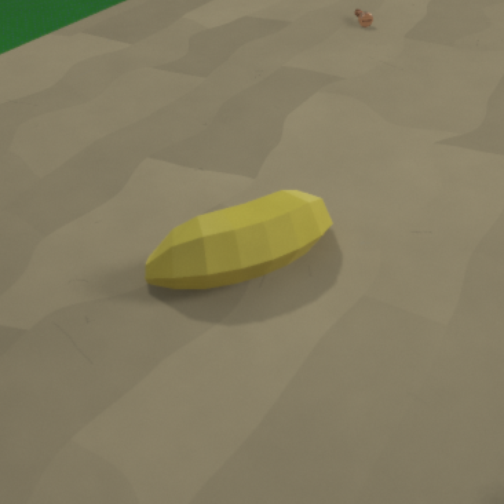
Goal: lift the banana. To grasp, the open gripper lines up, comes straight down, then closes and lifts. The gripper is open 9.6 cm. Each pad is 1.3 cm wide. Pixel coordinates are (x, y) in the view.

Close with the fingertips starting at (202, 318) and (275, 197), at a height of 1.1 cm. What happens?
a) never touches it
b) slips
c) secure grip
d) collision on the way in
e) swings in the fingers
c
